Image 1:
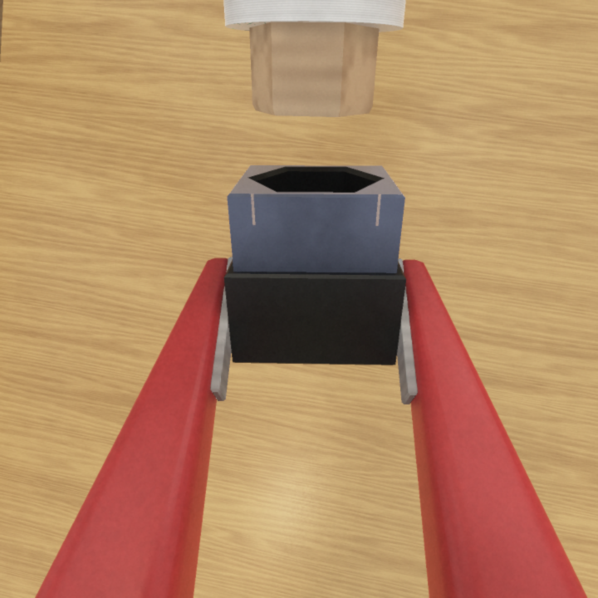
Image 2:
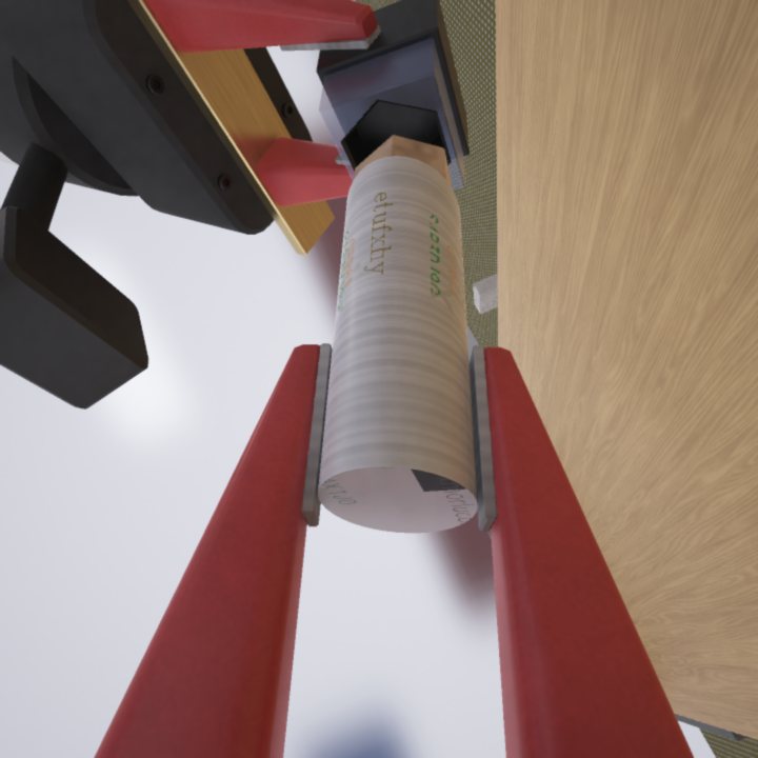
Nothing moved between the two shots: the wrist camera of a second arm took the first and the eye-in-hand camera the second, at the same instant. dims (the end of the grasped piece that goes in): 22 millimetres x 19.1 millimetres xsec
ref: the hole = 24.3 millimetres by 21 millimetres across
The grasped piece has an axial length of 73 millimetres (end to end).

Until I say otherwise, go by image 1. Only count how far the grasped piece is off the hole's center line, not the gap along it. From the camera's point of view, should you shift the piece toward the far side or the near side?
The near side
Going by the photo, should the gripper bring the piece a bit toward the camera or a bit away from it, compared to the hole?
A bit toward the camera, 2 mm.
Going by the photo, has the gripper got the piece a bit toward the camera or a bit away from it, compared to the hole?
A bit away from the camera, 2 mm.
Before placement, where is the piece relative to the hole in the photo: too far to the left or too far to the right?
It's too far to the left.
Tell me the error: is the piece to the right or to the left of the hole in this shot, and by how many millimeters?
To the left, 1 millimeter
